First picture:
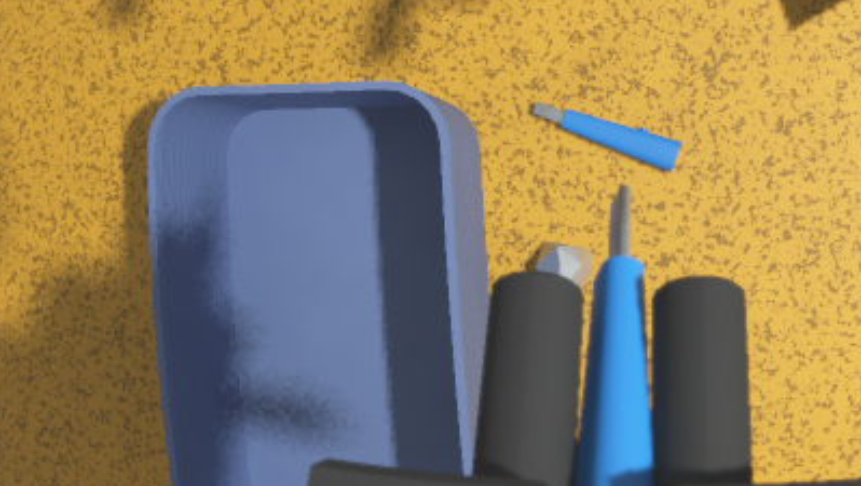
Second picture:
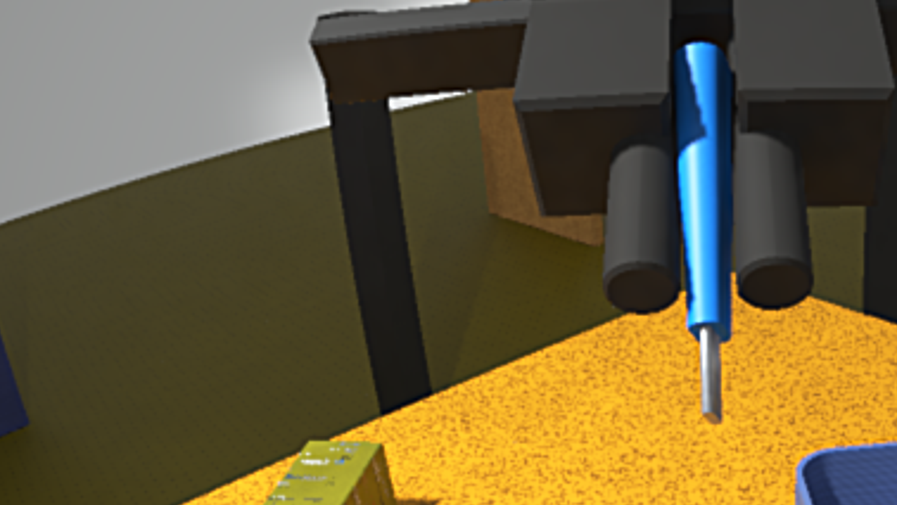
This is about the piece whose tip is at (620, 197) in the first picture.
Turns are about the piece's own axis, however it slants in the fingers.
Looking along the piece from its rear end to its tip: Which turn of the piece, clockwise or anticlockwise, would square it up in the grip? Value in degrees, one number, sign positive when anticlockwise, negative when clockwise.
16

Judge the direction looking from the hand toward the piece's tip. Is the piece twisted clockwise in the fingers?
yes
